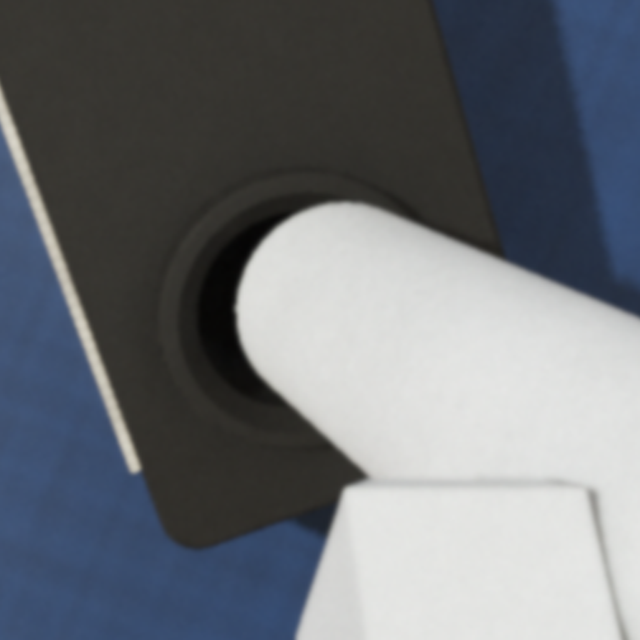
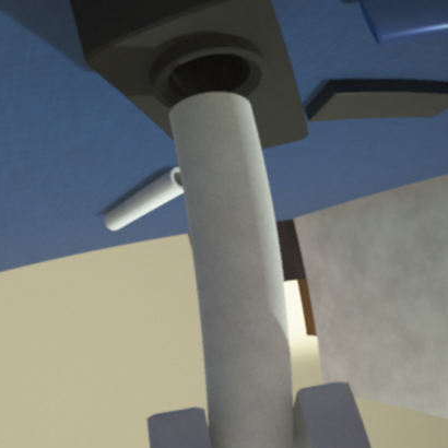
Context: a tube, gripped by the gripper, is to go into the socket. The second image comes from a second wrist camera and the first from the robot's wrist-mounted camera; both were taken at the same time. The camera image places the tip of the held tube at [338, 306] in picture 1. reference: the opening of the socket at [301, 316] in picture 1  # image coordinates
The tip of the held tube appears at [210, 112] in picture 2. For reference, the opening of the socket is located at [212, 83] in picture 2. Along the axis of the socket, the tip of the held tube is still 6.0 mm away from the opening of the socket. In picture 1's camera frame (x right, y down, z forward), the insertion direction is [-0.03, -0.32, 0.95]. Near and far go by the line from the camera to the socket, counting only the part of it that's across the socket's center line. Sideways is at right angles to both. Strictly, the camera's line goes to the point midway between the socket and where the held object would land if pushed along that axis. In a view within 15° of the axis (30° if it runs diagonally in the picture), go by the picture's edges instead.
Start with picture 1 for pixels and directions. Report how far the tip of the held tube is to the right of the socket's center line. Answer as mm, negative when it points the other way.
2
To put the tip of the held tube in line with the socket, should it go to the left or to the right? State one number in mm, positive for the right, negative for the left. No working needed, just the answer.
-2
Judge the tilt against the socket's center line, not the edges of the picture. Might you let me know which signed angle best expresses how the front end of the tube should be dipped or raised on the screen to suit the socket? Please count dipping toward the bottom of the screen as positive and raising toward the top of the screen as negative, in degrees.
-2°
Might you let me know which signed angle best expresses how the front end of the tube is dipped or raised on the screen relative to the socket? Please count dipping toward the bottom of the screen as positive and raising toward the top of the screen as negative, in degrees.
+2°
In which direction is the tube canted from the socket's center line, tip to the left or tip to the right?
Left
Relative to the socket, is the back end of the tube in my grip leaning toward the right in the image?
Yes
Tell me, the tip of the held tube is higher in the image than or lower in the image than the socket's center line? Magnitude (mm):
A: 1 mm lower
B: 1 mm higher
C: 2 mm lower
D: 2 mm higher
D
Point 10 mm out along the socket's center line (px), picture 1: [325, 343]
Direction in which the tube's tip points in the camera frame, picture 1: [-0.09, -0.28, 0.96]
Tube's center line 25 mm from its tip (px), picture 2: [231, 220]
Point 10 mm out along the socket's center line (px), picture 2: [224, 121]
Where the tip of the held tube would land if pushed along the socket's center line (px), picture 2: [203, 90]
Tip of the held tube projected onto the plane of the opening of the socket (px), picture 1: [323, 291]
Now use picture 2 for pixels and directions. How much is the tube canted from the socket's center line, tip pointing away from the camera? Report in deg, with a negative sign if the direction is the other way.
-2
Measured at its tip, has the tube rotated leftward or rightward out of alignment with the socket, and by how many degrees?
Rightward, 4°
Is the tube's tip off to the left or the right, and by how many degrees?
The right, 4°
